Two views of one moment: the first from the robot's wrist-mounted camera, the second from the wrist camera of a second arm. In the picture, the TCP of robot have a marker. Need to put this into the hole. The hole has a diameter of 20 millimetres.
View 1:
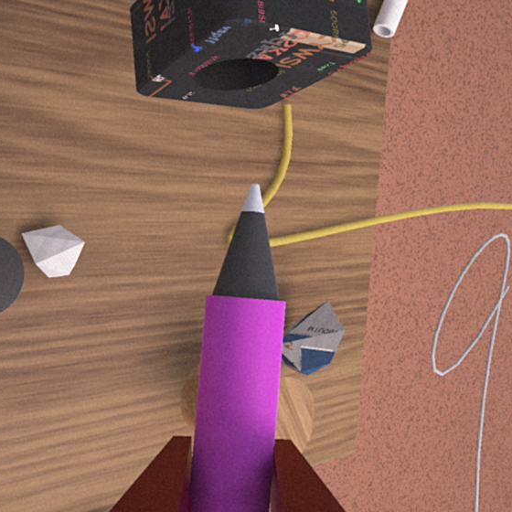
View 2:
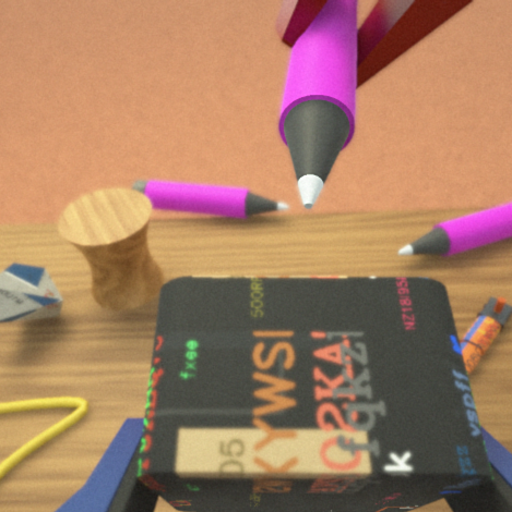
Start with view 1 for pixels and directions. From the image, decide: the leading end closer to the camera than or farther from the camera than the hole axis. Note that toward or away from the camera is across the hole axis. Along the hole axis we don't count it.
Closer
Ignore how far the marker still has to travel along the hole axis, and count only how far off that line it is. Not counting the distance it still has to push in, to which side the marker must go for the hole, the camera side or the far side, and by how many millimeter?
To the far side, 5.3 mm.
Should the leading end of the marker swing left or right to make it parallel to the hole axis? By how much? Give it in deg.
10 deg left
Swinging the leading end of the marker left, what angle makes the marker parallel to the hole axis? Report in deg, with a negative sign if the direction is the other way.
10
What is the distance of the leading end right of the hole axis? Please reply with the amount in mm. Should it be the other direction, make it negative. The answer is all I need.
2.0
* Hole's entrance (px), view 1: [236, 75]
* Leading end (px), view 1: [254, 184]
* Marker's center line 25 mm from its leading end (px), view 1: [245, 297]
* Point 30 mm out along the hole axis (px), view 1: [247, 202]
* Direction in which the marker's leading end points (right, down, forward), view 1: [0.08, -0.99, 0.06]
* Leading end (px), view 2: [308, 206]
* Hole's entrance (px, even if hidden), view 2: [305, 344]
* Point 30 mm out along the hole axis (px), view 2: [297, 211]
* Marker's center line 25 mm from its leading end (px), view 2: [316, 129]
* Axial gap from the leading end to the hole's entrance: 27.0 mm
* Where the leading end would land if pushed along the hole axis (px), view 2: [318, 332]
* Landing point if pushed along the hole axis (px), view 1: [244, 66]
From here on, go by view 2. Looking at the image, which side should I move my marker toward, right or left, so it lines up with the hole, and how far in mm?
Left, 2.3 mm
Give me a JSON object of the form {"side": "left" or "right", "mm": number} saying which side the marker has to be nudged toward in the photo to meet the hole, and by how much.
{"side": "left", "mm": 2.3}
